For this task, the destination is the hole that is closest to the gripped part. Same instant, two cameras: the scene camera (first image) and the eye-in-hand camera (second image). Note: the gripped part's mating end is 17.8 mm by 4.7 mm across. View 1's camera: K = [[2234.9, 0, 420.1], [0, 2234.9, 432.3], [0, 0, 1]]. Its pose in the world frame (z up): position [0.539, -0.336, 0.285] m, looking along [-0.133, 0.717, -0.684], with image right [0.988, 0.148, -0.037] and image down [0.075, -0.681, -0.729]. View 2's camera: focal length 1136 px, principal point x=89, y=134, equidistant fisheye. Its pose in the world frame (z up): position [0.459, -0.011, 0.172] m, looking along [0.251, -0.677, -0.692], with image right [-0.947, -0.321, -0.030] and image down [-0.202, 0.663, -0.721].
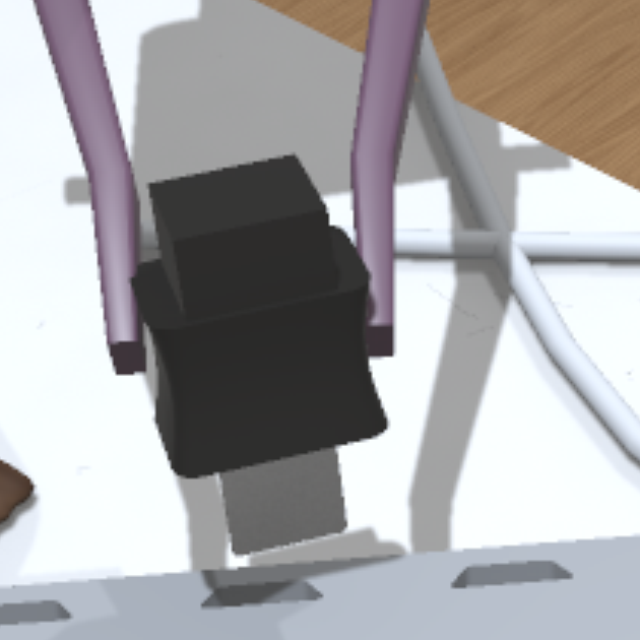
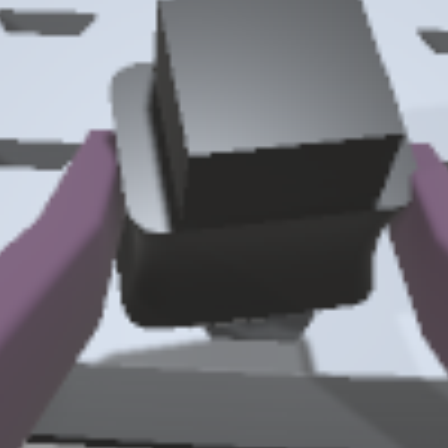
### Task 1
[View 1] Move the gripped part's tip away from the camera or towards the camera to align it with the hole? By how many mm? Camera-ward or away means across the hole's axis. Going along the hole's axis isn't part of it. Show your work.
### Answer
View 1: tip at x=288, y=536, hole at x=261, y=593
View 2: tip at x=224, y=309, hole at x=253, y=323
Let g be the gap along the axis, d the offset away from view 1's camera, and s the offset to the right in view 1
s ≈ 4.8 mm
In view 1 it looks 8.1 mm out along the axis: 0.82 g + 0.57 d = 8.1
In view 2 it looks 1.3 mm out along the axis: 0.43 g - 0.89 d - 0.17 s = 1.3
Solving: g = 8.6 mm, d = 1.8 mm
So: Towards, 1.8 mm
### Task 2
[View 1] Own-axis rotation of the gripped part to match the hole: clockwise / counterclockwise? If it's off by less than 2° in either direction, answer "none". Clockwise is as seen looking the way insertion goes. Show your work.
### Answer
Across its tip, its midline runs from x=235, y=548 to x=339, y=524
Matched to the hole, that would run from x=234, y=542 to x=341, y=530
So it's rolled about 12° counterclockwise
So: Clockwise
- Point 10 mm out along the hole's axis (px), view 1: x=256, y=539
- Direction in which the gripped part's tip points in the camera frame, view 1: [0.10, 0.85, 0.52]
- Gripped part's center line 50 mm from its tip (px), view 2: x=270, y=103
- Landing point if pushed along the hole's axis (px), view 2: x=221, y=334
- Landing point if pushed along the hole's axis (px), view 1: x=292, y=583
